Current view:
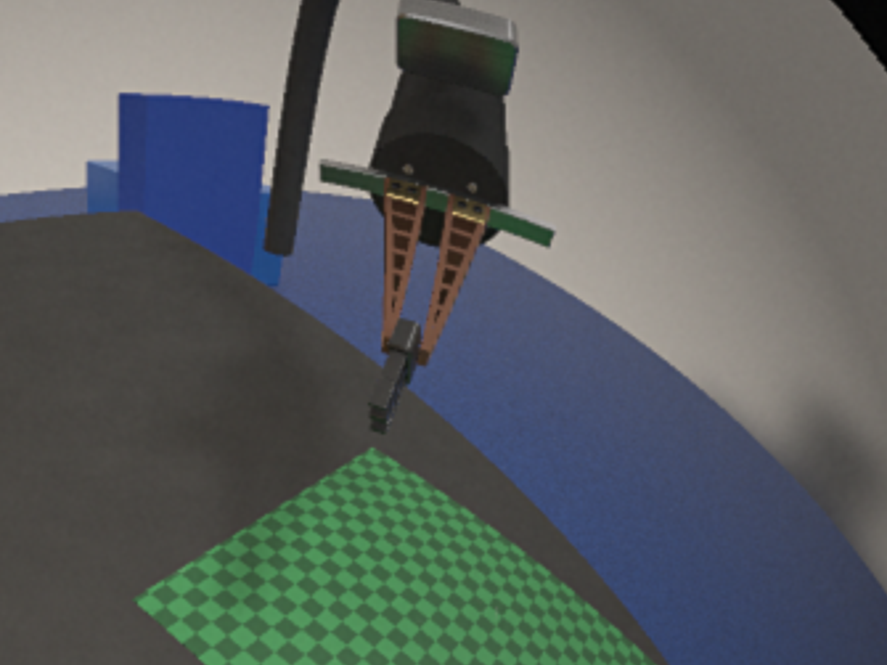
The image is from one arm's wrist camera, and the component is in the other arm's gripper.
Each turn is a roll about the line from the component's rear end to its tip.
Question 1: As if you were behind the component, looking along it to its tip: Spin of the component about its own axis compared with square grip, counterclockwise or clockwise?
clockwise
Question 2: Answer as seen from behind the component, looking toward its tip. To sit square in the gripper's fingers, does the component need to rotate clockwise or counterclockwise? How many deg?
counterclockwise, 9 deg
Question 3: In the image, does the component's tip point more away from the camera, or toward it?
toward
